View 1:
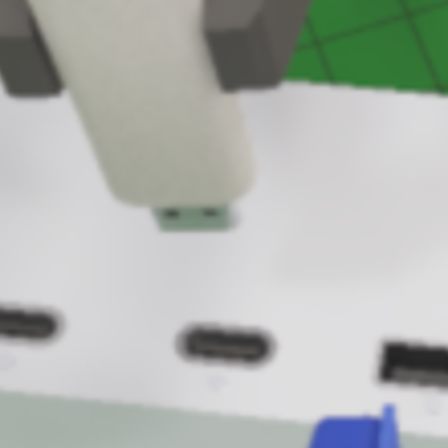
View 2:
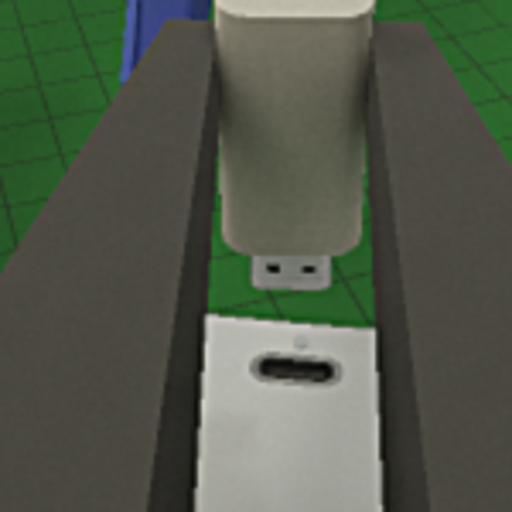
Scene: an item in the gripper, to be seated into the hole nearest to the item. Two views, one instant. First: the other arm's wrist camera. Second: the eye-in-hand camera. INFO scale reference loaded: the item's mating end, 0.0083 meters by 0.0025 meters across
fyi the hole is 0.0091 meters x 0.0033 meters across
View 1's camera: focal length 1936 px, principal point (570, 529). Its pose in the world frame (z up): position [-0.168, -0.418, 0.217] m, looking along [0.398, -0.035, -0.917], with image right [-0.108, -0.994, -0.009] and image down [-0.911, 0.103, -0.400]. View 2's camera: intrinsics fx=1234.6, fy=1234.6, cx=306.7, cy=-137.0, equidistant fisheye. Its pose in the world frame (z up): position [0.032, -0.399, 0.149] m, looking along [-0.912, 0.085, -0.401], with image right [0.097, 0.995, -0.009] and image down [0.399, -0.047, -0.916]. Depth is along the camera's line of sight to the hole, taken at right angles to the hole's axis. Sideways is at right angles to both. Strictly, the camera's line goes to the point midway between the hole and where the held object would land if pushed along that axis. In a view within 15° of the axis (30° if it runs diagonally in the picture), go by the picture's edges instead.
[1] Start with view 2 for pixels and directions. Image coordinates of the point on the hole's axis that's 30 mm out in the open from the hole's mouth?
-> (291, 170)
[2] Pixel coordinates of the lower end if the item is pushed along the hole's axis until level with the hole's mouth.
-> (293, 392)
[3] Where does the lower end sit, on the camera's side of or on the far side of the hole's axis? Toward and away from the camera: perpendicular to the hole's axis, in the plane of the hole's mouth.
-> Camera's side
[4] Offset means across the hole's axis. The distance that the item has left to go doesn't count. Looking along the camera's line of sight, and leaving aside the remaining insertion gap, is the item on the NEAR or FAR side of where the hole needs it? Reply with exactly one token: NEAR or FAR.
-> NEAR
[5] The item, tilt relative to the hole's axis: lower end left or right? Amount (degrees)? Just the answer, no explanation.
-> 1° left
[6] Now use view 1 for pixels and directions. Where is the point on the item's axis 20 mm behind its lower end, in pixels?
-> (151, 87)
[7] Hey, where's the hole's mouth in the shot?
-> (226, 345)
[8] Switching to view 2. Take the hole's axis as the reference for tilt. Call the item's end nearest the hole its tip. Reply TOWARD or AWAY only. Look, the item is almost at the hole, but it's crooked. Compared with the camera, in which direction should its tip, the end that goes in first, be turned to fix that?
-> TOWARD
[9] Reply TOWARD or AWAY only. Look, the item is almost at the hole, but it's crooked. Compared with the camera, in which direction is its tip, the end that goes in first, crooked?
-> AWAY
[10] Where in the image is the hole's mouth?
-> (296, 369)
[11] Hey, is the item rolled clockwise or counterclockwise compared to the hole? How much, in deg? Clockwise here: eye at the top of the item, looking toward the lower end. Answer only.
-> 8° counterclockwise
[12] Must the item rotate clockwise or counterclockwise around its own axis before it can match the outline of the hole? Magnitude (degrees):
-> 8° clockwise
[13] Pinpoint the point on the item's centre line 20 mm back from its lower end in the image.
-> (292, 137)
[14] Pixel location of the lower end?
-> (291, 282)
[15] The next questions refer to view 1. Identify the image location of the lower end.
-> (199, 222)
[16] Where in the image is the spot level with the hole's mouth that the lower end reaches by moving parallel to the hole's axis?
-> (230, 315)
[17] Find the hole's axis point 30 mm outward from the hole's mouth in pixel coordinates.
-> (168, 181)
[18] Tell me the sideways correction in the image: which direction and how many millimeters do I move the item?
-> Left, 1.5 mm
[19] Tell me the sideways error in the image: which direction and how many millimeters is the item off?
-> Right, 1.5 mm
